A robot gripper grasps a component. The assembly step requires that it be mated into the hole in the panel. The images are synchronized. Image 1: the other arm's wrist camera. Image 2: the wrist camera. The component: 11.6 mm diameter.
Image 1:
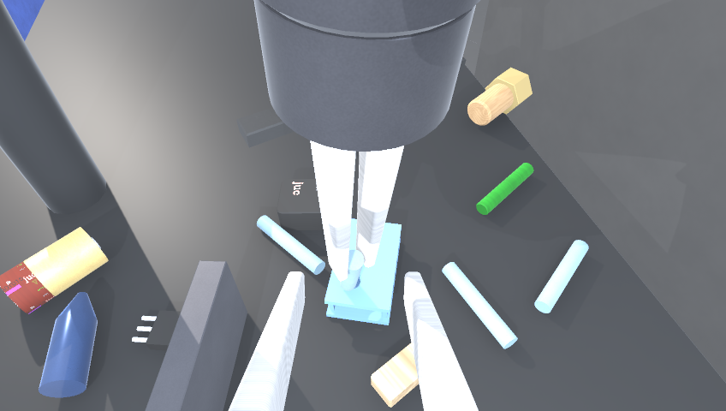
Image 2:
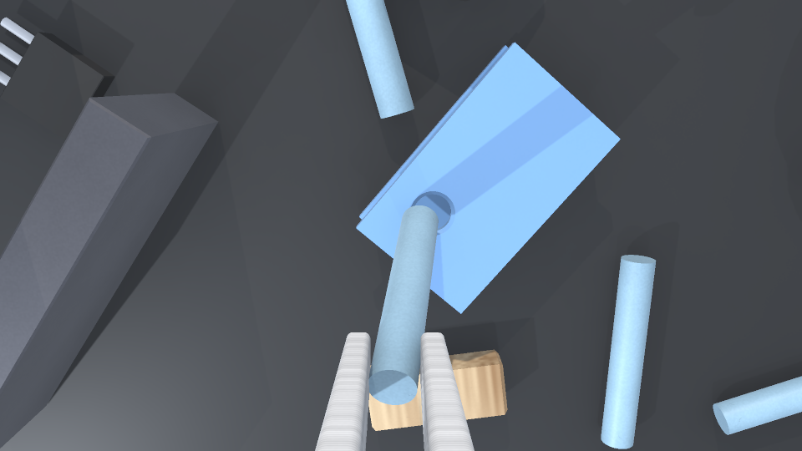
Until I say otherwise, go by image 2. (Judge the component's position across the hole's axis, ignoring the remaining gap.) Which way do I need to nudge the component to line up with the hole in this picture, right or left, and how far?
Right, 4.0 mm
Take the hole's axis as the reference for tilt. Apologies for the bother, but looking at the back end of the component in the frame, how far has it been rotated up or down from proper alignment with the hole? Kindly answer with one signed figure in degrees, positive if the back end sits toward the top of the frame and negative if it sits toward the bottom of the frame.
-22°
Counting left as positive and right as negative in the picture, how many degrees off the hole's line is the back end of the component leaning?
7°
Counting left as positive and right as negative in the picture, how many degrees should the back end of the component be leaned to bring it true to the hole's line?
-7°
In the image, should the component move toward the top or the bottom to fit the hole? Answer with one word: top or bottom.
top
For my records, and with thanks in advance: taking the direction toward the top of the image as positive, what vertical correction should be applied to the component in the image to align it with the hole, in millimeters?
+1.8 mm
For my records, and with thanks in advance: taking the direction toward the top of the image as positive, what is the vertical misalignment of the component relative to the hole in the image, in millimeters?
-1.8 mm
